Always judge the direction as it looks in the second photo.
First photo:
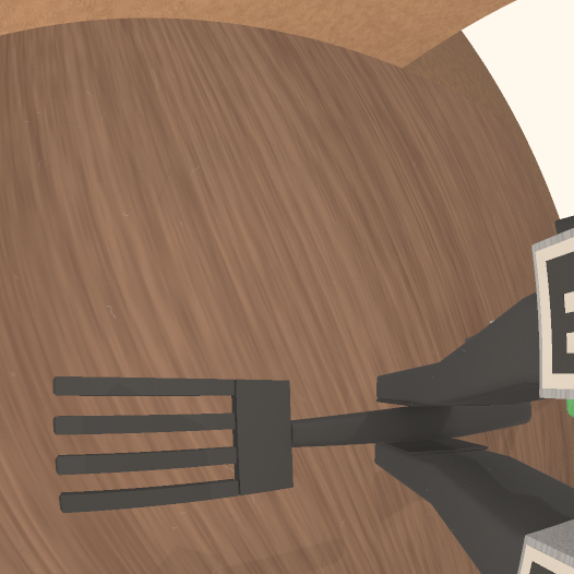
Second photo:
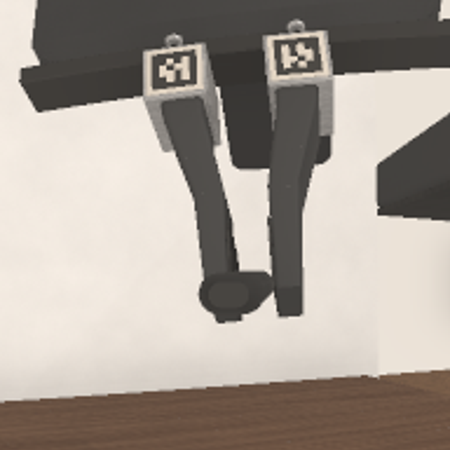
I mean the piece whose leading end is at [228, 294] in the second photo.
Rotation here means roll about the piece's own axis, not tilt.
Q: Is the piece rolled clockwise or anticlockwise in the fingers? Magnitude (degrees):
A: 5° clockwise
